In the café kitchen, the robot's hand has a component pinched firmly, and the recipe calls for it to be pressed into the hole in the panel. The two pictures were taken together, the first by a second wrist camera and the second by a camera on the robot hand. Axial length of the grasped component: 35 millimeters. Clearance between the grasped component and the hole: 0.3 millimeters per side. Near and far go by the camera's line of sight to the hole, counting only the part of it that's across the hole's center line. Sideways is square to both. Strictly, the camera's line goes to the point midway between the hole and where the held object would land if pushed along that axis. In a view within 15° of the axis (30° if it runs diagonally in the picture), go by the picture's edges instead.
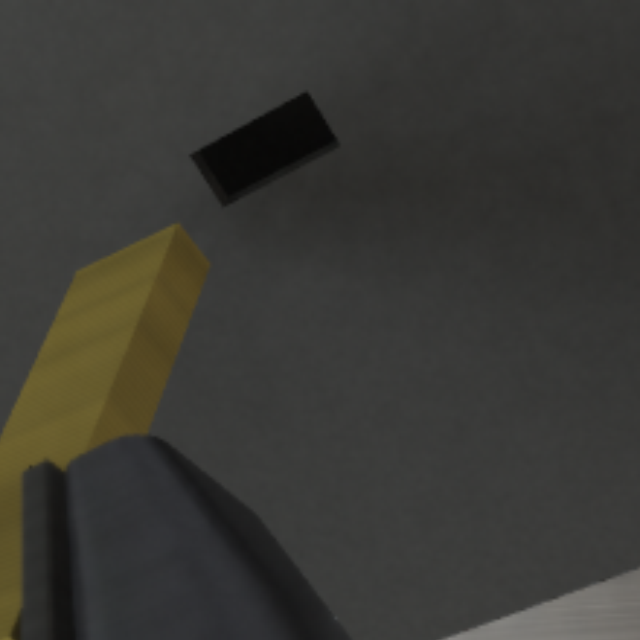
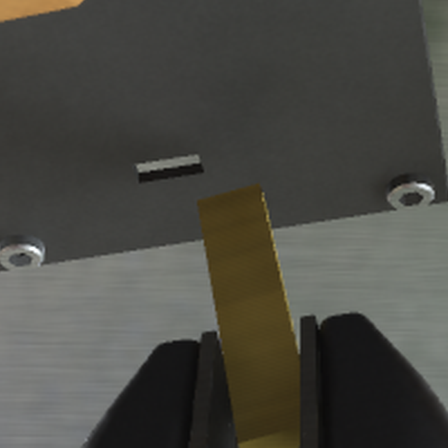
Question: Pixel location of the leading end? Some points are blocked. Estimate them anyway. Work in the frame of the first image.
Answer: [142, 267]

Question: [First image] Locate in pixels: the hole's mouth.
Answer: [264, 150]

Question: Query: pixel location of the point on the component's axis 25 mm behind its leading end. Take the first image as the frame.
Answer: [28, 540]

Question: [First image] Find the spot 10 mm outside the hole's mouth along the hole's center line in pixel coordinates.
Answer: [236, 212]

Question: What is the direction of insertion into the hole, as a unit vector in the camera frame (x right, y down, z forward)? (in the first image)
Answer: [0.25, -0.51, 0.83]

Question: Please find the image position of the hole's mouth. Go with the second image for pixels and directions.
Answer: [168, 169]

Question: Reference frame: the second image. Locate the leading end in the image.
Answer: [231, 200]

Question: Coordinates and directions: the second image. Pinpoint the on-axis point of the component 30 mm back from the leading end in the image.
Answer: [270, 401]

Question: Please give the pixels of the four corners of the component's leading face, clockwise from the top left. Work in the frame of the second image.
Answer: [196, 200], [259, 183], [265, 201], [202, 218]

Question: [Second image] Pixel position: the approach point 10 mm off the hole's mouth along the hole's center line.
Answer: [169, 234]

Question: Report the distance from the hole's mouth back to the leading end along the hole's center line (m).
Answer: 0.0073 m

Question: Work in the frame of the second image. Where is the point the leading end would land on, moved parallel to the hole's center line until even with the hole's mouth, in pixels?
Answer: [228, 154]

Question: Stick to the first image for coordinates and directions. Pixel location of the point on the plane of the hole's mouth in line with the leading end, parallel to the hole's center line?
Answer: [166, 221]

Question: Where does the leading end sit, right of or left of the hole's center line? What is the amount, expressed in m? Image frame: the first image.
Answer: left, 0.0038 m

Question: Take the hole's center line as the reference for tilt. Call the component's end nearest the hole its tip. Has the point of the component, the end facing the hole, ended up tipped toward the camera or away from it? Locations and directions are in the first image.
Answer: Toward the camera

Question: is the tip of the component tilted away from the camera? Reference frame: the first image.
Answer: no

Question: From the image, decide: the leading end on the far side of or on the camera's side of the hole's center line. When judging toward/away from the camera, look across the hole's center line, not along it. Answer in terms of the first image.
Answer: far side

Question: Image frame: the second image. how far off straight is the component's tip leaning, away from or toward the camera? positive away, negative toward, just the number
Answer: +9°

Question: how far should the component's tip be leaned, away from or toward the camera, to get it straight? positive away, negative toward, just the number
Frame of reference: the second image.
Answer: -9°
